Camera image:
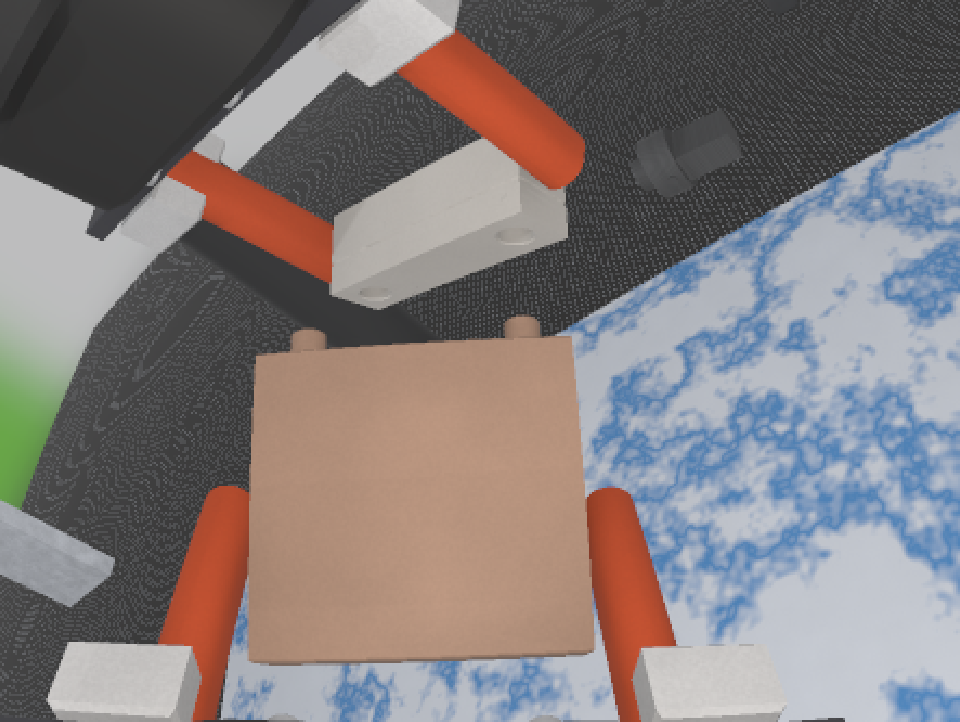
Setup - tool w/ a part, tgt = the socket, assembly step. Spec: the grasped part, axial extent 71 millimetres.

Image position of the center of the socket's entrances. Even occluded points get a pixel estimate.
(439, 266)

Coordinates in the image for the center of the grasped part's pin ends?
(413, 327)

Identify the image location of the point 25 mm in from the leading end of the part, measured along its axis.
(416, 434)

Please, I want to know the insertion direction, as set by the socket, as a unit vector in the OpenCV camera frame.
[-0.01, -1.00, 0.09]

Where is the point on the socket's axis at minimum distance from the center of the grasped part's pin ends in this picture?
(440, 342)

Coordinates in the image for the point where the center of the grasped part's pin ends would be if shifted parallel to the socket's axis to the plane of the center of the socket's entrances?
(414, 248)

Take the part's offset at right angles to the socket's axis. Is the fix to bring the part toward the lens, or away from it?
Away from the lens, 10.4 mm.

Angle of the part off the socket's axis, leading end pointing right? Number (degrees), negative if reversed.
-1

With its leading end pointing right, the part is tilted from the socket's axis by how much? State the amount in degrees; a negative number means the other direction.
-1

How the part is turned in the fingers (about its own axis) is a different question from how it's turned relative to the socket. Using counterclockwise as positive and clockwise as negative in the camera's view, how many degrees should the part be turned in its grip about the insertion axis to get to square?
-5°

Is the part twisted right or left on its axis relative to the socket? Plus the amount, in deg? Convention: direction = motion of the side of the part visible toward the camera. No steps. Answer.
41° right

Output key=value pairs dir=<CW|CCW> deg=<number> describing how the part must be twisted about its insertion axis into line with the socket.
dir=CCW deg=41

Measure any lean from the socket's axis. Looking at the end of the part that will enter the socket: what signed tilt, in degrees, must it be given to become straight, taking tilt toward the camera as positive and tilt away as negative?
7°

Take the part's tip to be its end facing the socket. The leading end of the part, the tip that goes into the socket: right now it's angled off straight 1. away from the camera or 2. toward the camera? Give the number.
1
